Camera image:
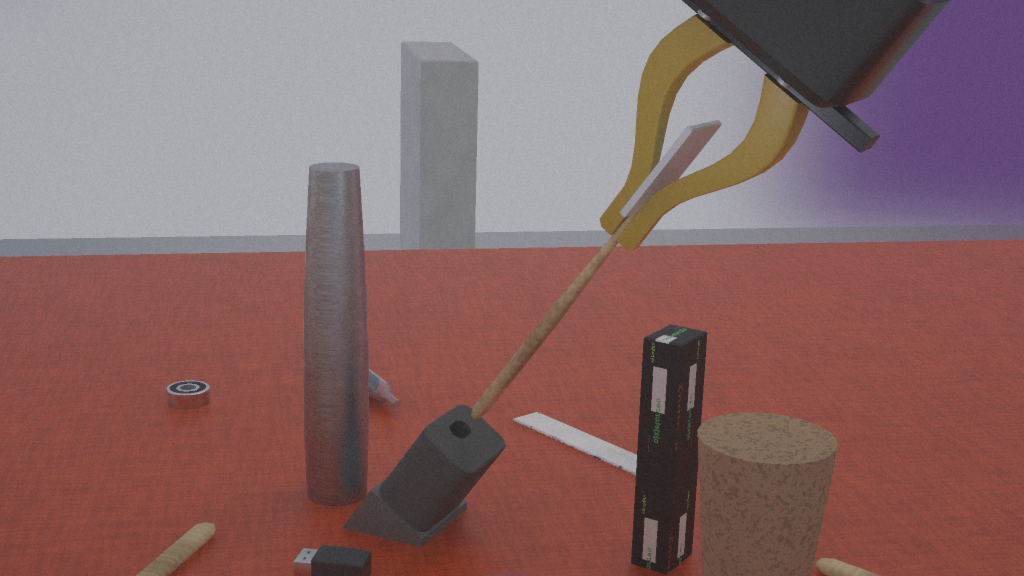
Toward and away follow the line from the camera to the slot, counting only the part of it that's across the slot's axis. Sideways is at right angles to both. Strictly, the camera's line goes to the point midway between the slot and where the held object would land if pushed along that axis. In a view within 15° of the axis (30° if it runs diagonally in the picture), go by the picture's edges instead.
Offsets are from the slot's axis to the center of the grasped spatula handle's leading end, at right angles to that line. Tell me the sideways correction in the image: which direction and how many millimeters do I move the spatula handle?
Left, 1.4 mm
